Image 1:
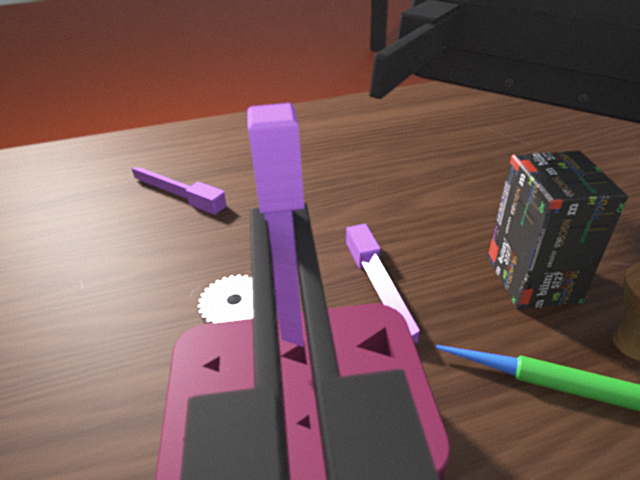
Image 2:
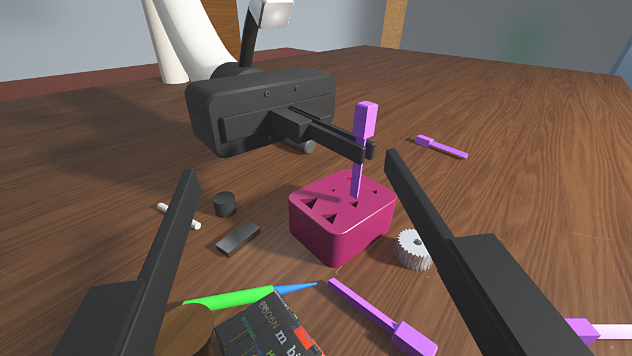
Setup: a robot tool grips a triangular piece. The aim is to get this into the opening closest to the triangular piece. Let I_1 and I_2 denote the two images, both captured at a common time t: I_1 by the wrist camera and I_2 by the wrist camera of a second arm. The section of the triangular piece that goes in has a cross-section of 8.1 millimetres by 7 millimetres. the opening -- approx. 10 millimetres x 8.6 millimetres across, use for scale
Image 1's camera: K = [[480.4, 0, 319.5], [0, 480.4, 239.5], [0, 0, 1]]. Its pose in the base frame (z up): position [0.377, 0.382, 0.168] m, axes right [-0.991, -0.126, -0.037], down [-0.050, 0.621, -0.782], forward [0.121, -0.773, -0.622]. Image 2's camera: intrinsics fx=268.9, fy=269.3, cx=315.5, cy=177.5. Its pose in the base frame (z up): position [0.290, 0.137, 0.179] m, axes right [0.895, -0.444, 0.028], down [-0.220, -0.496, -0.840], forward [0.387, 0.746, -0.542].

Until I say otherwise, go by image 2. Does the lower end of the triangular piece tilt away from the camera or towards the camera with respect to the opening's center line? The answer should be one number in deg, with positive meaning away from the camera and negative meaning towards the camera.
0
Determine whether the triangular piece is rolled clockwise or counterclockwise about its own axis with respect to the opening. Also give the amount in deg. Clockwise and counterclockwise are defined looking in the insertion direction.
0°
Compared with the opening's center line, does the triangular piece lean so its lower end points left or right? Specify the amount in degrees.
0°
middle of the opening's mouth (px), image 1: (297,354)
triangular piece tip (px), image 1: (295,338)
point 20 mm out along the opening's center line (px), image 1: (293,313)
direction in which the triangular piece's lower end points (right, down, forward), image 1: [0.04, 0.78, 0.63]
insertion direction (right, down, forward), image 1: [0.04, 0.78, 0.62]
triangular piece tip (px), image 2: (354,196)
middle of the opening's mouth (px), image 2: (353,203)
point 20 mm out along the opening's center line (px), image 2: (356,184)
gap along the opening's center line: 7.9 mm
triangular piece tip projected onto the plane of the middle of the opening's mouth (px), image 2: (354,203)
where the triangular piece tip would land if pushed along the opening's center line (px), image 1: (297,353)
